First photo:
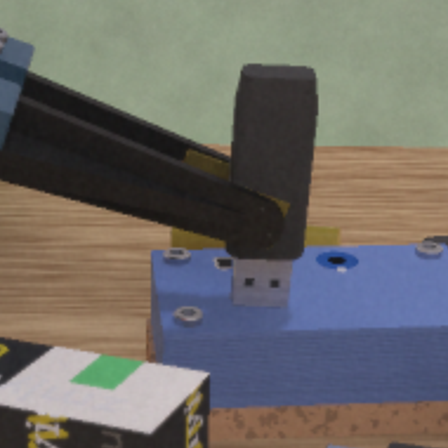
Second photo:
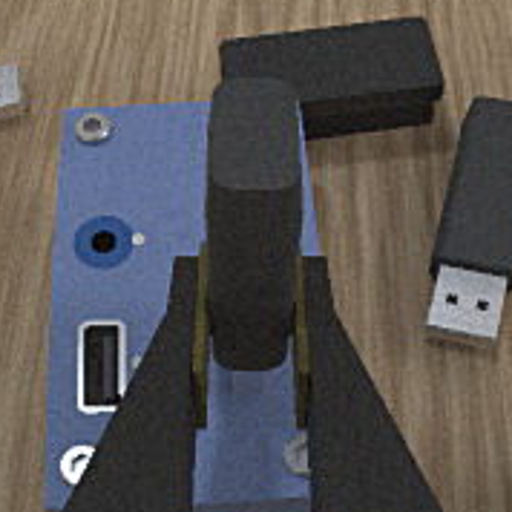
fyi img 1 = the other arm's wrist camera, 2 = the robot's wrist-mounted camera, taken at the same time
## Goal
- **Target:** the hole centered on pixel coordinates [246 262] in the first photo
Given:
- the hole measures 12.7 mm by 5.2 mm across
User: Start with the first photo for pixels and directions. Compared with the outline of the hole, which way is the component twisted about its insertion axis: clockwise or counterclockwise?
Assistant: It's twisted clockwise.
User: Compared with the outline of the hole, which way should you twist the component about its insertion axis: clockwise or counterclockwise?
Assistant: Twist it counterclockwise.
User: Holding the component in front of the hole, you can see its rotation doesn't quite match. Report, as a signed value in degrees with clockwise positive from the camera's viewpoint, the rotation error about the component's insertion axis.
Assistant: +3.8 degrees
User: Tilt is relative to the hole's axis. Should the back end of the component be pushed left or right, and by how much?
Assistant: Left, 2.0°
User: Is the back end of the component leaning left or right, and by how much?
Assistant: Right, 2.0°
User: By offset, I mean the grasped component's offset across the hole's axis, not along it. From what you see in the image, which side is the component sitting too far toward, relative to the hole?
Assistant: The right
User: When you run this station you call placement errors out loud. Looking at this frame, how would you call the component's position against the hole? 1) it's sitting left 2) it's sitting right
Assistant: 2
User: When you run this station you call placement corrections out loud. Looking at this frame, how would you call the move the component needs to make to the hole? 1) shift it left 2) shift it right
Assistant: 1
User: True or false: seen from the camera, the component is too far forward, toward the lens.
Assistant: True
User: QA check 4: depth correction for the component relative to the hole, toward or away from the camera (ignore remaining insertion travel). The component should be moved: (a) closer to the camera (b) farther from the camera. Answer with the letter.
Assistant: b
